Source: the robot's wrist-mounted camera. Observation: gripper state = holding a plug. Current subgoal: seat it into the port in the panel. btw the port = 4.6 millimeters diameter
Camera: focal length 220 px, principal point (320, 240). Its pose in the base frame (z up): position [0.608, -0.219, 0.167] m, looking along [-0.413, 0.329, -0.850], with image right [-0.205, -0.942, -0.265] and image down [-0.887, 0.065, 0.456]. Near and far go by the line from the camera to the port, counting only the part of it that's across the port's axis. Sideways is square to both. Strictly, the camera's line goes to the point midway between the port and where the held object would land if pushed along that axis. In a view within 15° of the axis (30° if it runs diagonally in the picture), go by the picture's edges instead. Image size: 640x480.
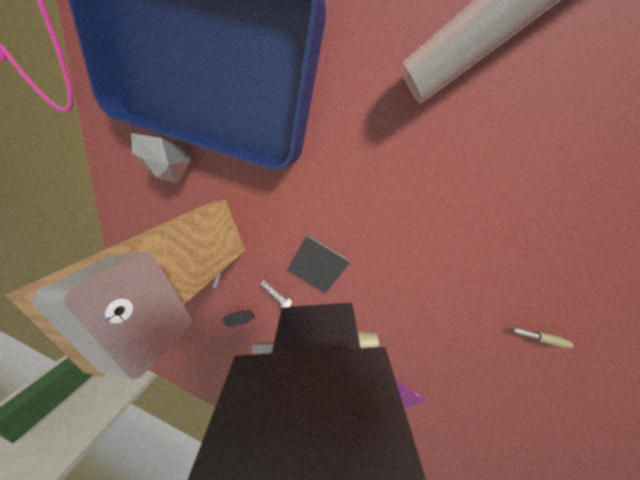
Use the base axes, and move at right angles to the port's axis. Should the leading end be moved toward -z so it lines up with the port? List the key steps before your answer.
Move toward the bottom of the picture ≈ -9.2 mm, along [-0.62, 0.00, 0.78]
Move further from the camera ≈ 0.4 mm, along [-0.78, 0.00, -0.62]
z: -9.2 × 0.78 + 0.4 × -0.62 = -7.4 mm
So: yes
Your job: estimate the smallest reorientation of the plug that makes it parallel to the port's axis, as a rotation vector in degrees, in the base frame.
[-16, 0, 7]
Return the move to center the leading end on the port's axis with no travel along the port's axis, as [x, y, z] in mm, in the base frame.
[5.3, 0.0, -7.5]
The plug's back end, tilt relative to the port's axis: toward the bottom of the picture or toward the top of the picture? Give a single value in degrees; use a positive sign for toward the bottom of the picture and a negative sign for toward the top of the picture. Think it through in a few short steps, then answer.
Leading end at (253, 349)
30 mm back along its center line: (344, 343)
If it were straight, that would be at (342, 359)
The difference has a component of 14.7 px toward the top of the picture
At about 3.67 px/mm, that's 14.7 / 3.67 = 4.0 mm
Its back end leans asin(4.0 / 30) = 8° that way, so its leading end points toward the bottom of the picture
So: -8
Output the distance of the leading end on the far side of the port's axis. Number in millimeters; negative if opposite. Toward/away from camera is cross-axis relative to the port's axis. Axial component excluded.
-0.4
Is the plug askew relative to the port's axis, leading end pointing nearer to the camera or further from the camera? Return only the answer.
nearer
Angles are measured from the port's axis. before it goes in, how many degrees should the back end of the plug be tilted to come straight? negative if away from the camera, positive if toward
+15°
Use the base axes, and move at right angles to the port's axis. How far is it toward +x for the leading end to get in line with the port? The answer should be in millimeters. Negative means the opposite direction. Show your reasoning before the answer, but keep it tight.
Move toward the bottom of the picture ≈ -9.2 mm, along [-0.62, 0.00, 0.78]
Move further from the camera ≈ 0.4 mm, along [-0.78, 0.00, -0.62]
x: -9.2 × -0.62 + 0.4 × -0.78 = 5.4 mm
So: 5.4
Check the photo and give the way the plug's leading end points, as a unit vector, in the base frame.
[0.12, 0.96, 0.27]
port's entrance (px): (119, 310)
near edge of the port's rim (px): (114, 310)
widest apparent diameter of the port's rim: 13 px
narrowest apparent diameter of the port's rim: 9 px
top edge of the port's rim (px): (121, 305)
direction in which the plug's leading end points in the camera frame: [-1.00, 0.08, 0.04]
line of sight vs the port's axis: 30°
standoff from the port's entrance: 75.8 mm
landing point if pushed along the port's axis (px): (109, 332)
